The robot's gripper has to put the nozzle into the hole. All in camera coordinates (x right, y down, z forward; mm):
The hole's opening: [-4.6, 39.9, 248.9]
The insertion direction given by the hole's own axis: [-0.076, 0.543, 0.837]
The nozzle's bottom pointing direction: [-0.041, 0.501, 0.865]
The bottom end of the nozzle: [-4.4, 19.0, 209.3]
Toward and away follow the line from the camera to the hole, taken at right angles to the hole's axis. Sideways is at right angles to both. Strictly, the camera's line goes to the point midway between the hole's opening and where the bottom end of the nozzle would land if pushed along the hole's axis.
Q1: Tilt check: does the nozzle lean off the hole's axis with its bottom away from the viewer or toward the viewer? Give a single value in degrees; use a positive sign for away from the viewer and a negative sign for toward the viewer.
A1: 3.1
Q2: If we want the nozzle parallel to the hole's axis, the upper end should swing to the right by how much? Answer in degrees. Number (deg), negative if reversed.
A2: 1.7
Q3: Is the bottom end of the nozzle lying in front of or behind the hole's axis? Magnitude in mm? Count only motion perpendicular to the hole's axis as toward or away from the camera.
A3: in front, 4.4 mm
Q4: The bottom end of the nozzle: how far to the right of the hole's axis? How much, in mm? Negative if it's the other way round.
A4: -2.8
